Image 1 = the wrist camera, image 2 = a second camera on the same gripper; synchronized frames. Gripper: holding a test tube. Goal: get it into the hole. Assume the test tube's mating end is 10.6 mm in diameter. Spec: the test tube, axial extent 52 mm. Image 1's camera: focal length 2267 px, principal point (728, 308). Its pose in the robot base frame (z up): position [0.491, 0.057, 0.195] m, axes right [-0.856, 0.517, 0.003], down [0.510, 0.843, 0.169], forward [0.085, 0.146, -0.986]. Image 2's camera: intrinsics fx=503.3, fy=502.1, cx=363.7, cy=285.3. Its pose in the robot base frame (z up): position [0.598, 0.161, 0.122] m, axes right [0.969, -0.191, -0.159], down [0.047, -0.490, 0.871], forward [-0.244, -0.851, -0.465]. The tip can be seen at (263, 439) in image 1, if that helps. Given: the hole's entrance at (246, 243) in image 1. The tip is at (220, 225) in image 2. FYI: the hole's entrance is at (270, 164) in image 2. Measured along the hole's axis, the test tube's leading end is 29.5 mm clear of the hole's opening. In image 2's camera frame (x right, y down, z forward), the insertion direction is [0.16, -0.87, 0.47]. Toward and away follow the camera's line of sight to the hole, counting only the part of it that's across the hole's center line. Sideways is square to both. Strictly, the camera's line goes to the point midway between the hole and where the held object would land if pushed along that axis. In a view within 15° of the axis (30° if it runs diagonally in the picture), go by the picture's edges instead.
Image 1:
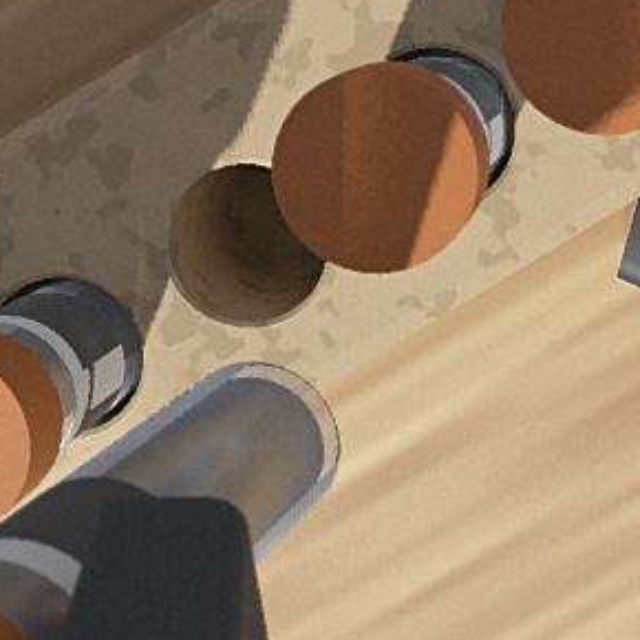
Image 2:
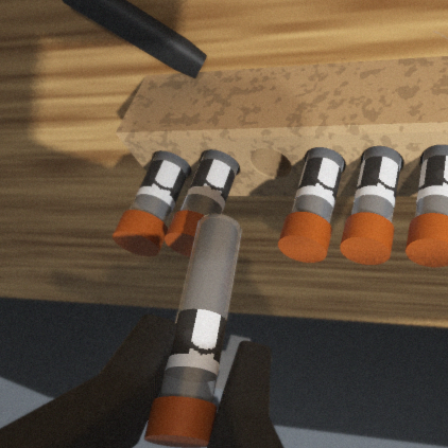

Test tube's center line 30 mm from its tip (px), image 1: (69, 604)
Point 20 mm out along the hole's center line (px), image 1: (184, 286)
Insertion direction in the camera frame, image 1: [0.00, -0.17, 0.99]
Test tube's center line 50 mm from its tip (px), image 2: (180, 430)
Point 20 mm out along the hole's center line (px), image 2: (252, 219)
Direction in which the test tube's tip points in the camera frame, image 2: [0.02, -0.88, 0.48]
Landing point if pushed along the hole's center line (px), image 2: (251, 137)
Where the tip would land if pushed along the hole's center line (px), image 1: (341, 350)
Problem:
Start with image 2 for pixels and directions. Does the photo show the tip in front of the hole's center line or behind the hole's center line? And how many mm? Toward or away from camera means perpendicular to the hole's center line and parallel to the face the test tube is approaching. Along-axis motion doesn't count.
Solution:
In front, 8 mm
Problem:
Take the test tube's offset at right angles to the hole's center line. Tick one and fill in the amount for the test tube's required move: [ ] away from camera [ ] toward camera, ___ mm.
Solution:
Away from camera, 8 mm
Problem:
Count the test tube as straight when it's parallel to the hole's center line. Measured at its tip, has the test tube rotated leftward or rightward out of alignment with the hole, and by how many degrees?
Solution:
Leftward, 7.0°
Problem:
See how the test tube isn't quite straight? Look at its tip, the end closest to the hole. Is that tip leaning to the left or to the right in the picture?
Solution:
Left
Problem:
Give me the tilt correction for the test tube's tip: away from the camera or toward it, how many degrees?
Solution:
Toward the camera, 3.3°
